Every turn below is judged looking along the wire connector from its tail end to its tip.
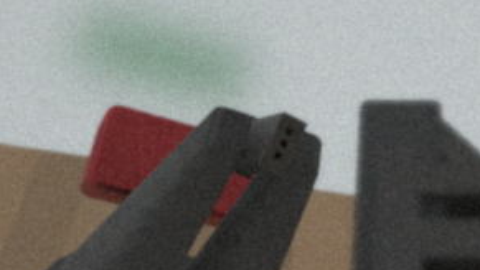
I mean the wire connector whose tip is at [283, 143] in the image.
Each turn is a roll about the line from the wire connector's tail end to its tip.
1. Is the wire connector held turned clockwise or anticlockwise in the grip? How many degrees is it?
9° anticlockwise
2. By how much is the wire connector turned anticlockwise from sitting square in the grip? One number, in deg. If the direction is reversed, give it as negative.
9
